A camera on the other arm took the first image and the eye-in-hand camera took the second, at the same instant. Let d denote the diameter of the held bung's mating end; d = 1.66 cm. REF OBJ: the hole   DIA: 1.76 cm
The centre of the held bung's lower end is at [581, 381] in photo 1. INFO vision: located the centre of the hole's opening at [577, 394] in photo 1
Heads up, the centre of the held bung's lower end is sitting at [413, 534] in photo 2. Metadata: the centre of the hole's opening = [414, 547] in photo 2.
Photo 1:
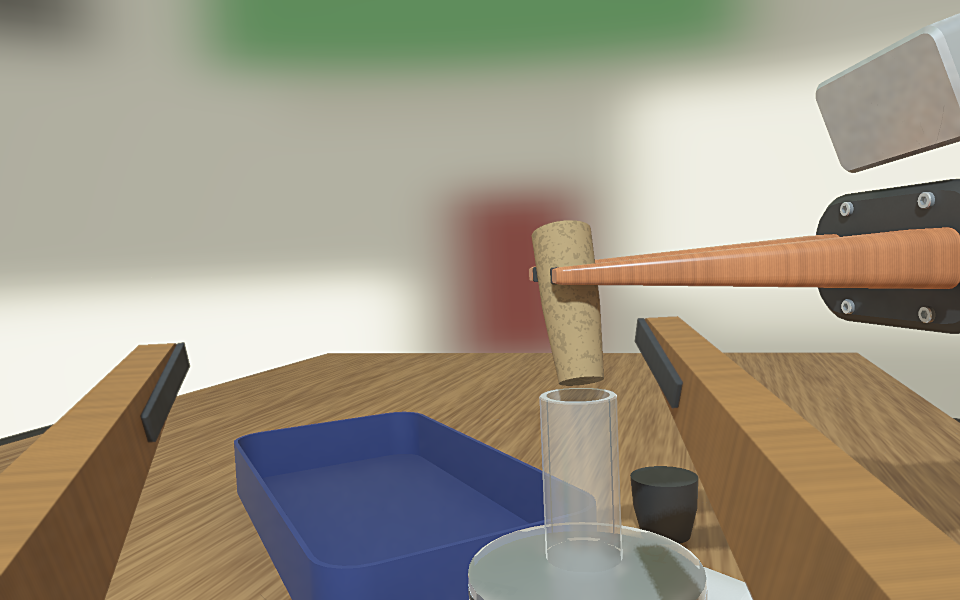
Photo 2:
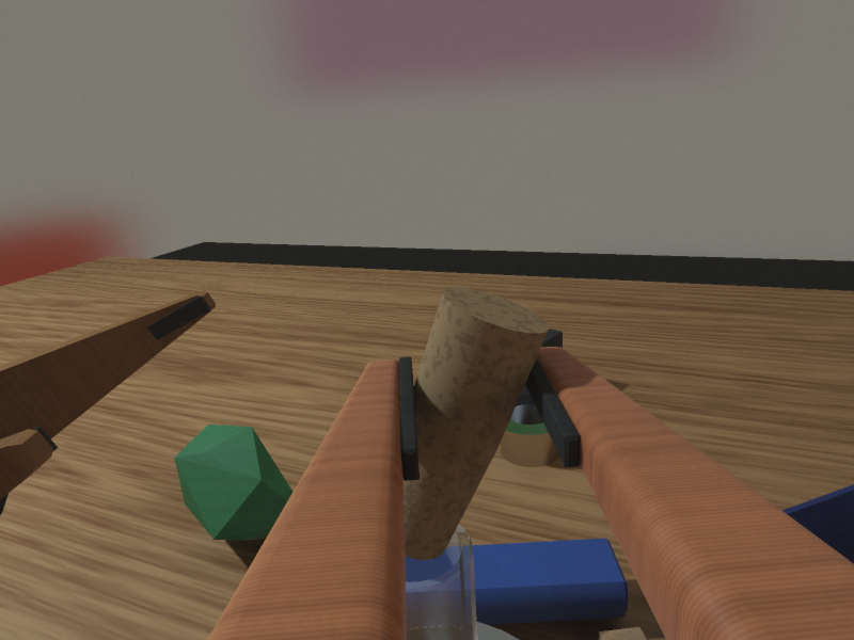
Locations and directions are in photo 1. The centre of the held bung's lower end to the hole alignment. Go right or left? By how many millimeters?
1.1 mm left
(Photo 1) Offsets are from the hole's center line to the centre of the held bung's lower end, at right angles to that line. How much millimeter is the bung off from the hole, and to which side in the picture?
1.1 mm to the right
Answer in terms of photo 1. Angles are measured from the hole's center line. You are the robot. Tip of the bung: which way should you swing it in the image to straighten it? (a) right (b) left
b
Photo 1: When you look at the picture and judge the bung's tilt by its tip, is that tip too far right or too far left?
The tip is too far right.
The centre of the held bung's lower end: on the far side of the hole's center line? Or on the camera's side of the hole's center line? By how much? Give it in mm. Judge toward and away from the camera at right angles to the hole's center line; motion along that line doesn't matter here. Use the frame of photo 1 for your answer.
0.4 mm to the far side
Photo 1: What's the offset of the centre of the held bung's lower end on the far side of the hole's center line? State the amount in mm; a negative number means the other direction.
0.4
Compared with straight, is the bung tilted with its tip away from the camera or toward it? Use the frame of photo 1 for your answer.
It's tilted with its tip toward the camera.
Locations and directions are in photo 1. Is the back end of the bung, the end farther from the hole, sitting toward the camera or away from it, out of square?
Away from it
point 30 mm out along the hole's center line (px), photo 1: [573, 287]
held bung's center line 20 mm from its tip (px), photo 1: [572, 312]
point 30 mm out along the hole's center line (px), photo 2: [401, 400]
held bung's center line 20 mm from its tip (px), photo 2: [447, 440]
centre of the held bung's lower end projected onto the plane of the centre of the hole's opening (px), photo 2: [414, 551]
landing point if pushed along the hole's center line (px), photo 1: [581, 394]
